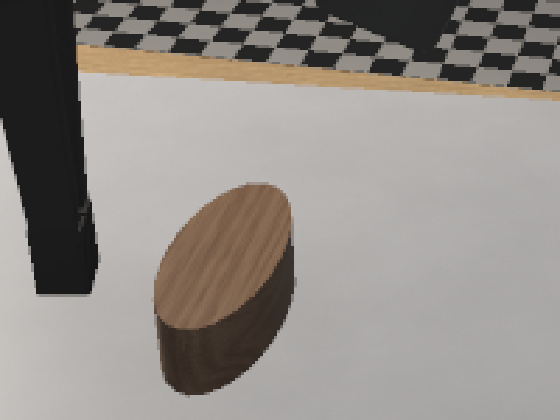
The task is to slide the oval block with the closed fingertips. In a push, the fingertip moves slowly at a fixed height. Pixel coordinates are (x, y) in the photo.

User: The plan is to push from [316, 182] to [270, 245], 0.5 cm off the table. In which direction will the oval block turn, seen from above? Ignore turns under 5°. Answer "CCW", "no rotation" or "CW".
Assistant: no rotation
